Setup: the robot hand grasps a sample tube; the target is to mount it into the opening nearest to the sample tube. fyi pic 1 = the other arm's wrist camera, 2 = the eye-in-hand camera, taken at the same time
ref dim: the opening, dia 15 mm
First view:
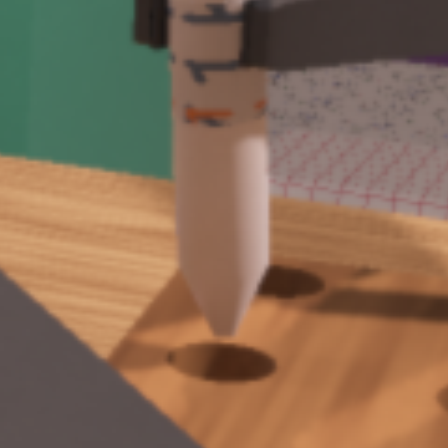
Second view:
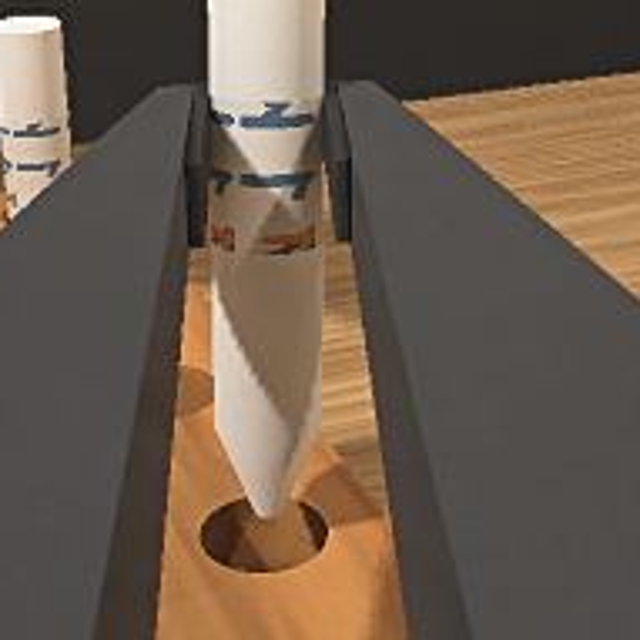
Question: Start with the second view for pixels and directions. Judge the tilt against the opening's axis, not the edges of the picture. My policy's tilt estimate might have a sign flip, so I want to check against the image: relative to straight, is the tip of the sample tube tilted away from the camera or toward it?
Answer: The tip is tilted toward the camera.
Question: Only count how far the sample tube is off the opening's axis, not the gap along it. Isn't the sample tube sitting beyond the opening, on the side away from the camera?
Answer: No
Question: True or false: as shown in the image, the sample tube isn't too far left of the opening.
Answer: True
